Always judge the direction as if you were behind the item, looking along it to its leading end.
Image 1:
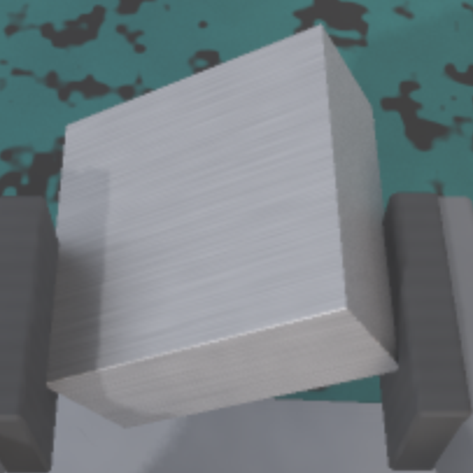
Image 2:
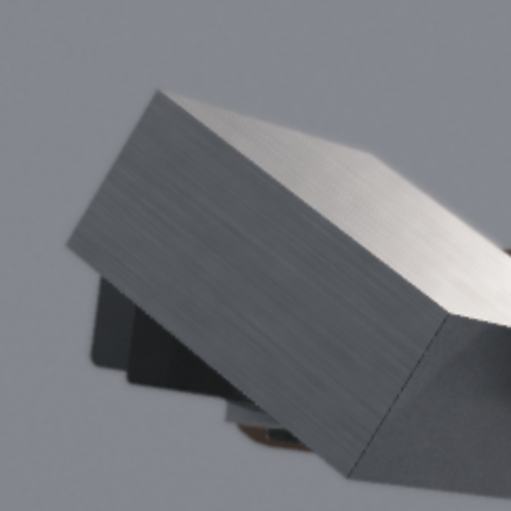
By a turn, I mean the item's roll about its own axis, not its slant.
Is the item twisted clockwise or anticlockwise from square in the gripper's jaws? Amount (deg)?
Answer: Anticlockwise, 29°
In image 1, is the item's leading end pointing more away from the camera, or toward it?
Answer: Away
